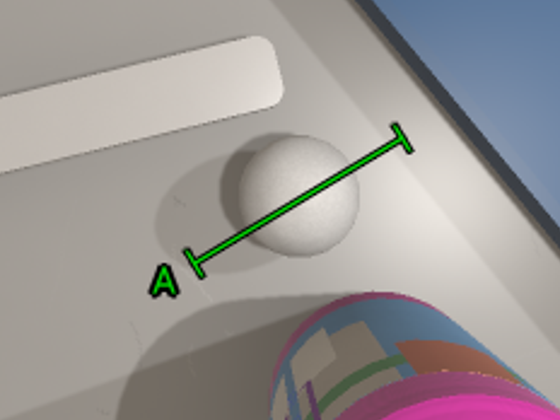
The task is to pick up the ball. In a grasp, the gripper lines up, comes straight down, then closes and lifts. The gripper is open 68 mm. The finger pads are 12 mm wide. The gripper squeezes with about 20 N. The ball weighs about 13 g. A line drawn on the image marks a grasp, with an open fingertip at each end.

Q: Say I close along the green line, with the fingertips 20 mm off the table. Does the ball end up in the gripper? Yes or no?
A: Yes
